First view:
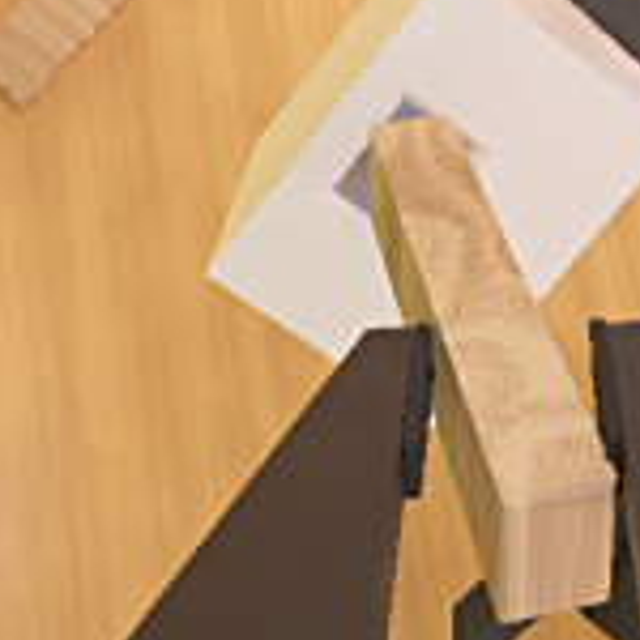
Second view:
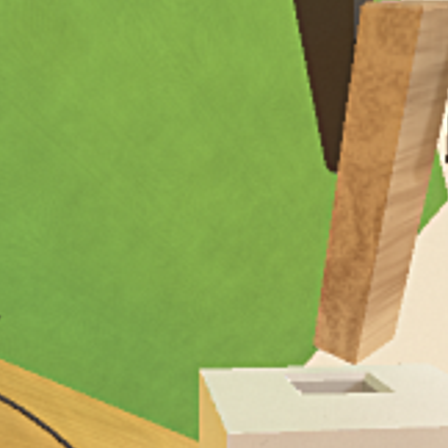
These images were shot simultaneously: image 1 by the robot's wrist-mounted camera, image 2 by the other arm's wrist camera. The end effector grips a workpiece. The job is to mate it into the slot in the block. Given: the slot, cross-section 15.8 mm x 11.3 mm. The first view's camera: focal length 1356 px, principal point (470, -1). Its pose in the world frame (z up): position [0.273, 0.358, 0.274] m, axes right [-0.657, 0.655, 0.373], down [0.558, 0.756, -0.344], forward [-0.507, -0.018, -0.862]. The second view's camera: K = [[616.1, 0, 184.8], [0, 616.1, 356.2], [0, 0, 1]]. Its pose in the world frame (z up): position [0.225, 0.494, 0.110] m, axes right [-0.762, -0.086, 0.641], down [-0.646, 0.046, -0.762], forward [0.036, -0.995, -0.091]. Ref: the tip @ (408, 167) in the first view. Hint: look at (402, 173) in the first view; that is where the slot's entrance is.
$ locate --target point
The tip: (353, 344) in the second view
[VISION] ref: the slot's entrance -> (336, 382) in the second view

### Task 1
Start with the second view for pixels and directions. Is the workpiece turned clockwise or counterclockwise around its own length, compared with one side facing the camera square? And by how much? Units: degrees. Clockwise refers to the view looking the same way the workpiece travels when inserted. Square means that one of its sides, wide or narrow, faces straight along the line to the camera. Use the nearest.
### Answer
clockwise, 27°
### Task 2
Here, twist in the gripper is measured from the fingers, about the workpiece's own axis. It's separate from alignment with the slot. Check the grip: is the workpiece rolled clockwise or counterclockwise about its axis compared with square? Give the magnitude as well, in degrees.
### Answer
clockwise, 3°
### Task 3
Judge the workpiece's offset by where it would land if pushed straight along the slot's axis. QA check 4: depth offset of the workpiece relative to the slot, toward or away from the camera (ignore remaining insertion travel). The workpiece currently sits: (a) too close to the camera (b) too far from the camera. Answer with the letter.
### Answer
b
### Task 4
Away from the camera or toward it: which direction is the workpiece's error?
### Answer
Away from the camera.
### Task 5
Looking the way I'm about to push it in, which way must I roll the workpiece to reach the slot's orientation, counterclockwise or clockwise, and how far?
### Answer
Clockwise, 39°.
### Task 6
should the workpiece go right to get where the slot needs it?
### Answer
no
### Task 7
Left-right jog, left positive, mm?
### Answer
2.8 mm
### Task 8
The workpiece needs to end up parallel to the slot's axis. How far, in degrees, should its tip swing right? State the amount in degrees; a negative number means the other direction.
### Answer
+5
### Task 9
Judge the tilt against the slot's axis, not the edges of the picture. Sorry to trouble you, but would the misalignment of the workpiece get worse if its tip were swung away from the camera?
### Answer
Yes
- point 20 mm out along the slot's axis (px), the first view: (397, 238)
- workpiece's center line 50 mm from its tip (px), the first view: (523, 465)
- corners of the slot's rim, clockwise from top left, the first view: (403, 101), (474, 152), (400, 244), (329, 194)
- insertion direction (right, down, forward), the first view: [-0.02, -0.24, 0.97]
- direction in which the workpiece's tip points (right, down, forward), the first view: [-0.25, -0.43, 0.87]
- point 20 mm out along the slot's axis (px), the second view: (343, 284)
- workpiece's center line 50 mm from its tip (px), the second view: (402, 76)
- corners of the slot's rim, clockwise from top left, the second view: (291, 375), (363, 373), (385, 389), (306, 392)
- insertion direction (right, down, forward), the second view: [0.00, 0.97, 0.26]
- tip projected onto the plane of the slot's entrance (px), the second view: (350, 379)
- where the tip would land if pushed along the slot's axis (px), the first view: (409, 146)
